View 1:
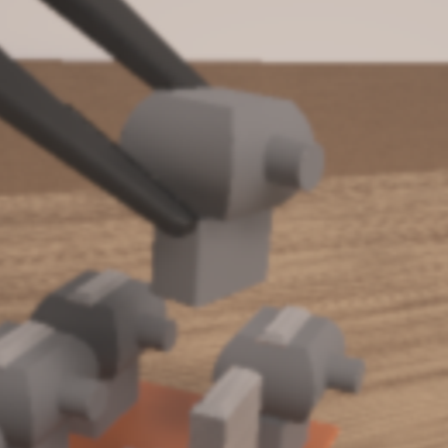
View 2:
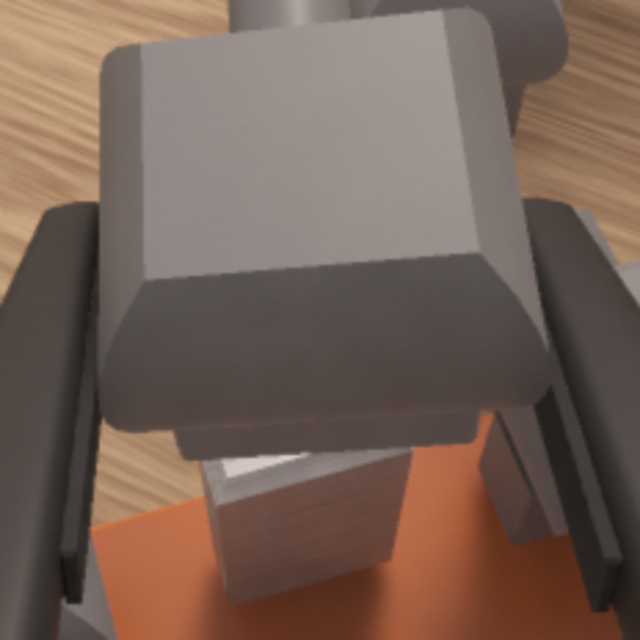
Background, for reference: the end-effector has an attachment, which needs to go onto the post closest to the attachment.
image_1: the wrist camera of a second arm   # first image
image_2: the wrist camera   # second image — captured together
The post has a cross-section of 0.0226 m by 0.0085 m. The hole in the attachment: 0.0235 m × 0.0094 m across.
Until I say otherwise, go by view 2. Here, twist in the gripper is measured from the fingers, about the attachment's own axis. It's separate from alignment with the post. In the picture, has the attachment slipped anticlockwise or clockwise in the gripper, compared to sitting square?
anticlockwise
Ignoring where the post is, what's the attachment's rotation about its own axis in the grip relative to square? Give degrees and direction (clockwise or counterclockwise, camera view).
2° counterclockwise
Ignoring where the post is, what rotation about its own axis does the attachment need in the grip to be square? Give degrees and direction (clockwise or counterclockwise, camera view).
2° clockwise
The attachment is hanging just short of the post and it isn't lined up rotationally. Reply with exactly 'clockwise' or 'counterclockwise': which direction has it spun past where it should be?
clockwise
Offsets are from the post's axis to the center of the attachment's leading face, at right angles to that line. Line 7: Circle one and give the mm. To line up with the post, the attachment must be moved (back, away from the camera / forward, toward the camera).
Back, away from the camera, 5 mm
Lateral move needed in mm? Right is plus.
-2 mm
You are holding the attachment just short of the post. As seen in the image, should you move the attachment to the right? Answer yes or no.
No
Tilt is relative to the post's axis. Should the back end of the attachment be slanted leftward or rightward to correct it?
It should be slanted rightward.
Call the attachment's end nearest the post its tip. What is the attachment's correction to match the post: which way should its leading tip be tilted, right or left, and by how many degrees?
Left, 3 degrees
